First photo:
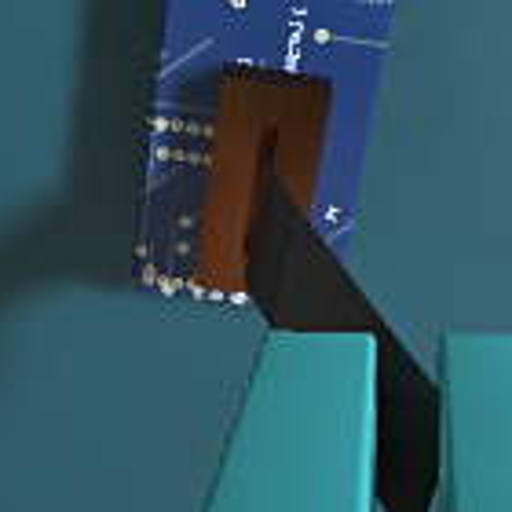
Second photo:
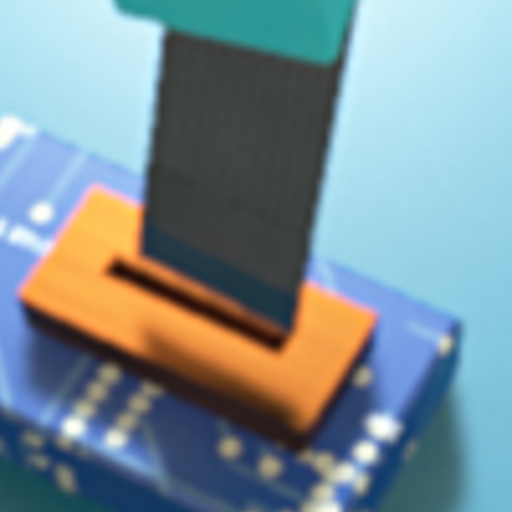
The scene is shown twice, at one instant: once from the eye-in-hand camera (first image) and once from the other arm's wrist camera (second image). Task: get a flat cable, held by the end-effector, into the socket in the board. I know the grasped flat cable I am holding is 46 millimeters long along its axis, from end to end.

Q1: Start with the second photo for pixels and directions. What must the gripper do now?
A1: Swing the flat cable's tail end 10° left and 15° closer to the camera, pivoting on its leading end. Roll it 2° counterclockwise, as seen from its tail end. Move the flat cable 2 mm left and 1 mm farther from the camera. Then slide it straight in.

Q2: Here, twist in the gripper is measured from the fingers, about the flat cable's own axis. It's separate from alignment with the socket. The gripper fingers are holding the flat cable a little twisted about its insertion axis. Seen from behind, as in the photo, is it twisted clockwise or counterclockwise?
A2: Clockwise

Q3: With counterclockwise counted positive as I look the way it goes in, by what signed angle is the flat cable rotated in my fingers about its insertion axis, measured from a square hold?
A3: -14°
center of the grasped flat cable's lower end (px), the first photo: [255, 224]
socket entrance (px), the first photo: [260, 194]
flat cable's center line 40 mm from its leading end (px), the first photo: [405, 446]
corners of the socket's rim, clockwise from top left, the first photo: [263, 127], [279, 129], [258, 257], [243, 255]
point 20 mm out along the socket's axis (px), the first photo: [262, 282]
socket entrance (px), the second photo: [196, 304]
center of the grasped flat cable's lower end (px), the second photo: [214, 294]
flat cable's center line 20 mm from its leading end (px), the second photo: [245, 93]
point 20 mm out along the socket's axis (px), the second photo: [181, 160]
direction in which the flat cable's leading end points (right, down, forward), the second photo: [-0.11, 0.68, 0.73]
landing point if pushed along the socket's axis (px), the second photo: [216, 317]
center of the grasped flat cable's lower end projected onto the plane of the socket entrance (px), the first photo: [255, 209]

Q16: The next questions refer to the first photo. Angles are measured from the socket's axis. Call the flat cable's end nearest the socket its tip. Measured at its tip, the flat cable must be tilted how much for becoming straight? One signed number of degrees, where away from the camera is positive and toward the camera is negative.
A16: +3°

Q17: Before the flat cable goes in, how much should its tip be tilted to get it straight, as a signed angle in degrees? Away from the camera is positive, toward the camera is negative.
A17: +3°
